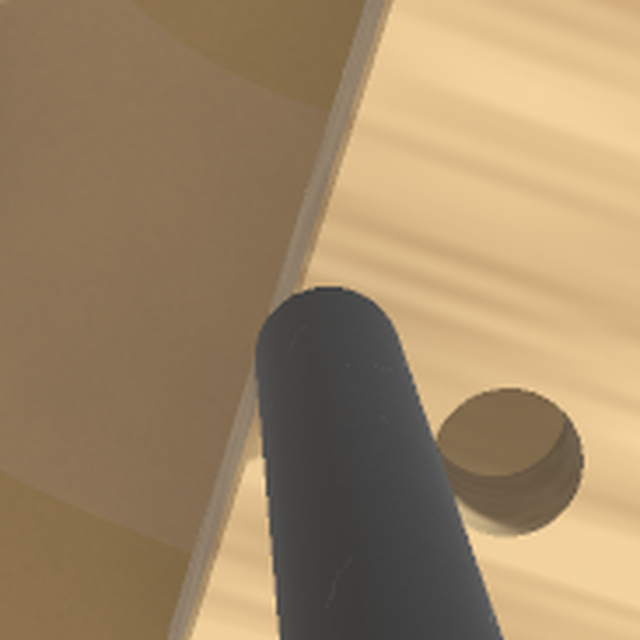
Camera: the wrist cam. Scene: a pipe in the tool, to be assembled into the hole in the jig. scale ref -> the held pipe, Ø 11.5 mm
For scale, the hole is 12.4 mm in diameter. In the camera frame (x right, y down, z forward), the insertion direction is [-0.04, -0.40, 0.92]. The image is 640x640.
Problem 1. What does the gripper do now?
Swing the pipe's back end 3° to the left, pivoting on its tip. Shift the pipe 14 mm to the right and 9 mm toward the bottom of the picture. Then slide it straight in.
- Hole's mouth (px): [507, 463]
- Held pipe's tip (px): [328, 360]
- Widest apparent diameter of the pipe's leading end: 147 px
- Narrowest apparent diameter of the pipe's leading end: 144 px
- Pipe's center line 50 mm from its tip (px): [369, 552]
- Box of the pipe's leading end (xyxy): [254, 286, 401, 431]
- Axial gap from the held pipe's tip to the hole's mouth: 2 mm
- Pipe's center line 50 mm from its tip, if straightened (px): [318, 563]
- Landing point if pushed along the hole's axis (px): [328, 352]
